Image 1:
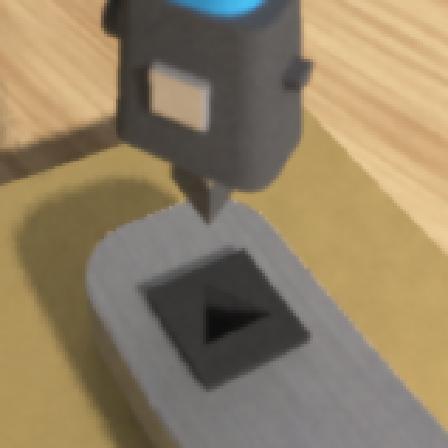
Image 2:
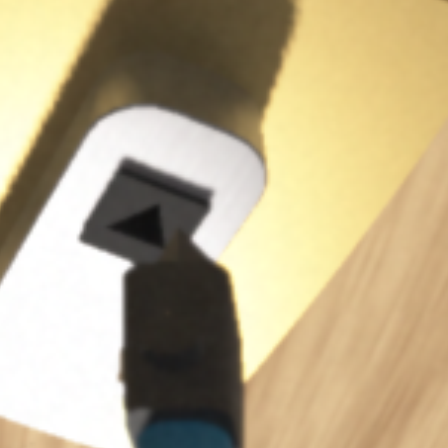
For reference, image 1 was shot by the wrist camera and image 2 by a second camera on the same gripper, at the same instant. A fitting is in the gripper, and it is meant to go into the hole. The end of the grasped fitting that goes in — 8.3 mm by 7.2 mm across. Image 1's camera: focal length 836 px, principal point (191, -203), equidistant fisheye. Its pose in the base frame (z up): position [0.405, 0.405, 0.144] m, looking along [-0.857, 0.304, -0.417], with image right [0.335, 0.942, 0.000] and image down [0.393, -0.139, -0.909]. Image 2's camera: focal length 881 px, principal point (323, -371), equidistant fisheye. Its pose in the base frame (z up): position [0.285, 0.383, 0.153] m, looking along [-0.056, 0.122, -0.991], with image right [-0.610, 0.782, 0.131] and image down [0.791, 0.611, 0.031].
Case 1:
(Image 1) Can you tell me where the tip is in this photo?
(207, 195)
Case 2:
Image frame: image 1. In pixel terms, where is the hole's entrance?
(227, 313)
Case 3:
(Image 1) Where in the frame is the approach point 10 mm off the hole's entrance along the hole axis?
(229, 269)
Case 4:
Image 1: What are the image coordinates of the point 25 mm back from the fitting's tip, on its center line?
(210, 31)
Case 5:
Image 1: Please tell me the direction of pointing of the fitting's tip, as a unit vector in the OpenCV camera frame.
[0.00, 0.91, 0.42]
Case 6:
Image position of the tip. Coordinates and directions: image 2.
(183, 252)
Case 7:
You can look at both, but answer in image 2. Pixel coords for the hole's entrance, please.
(143, 227)
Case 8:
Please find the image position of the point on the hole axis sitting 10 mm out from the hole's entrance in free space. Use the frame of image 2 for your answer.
(140, 274)
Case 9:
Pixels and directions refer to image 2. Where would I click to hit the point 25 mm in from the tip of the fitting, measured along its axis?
(184, 405)
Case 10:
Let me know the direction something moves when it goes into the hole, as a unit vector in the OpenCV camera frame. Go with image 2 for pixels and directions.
[-0.13, -0.03, 0.99]
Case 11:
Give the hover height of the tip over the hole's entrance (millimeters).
13 mm
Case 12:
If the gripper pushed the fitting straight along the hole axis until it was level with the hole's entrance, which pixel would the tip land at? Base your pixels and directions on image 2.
(183, 192)
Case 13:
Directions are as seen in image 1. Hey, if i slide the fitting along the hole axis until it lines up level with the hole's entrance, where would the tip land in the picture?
(206, 256)
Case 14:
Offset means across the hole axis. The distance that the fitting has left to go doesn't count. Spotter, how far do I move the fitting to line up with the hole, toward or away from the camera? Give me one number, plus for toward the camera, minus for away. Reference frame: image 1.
+8 mm
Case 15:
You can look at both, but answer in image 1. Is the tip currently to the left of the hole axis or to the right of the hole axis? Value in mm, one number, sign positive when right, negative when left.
-3
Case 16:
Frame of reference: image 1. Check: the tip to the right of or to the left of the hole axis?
Left
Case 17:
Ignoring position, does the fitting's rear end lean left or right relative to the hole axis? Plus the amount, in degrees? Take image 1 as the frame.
0.0 degrees
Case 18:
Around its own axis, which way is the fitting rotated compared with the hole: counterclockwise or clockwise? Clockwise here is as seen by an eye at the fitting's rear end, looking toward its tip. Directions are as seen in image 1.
Counterclockwise
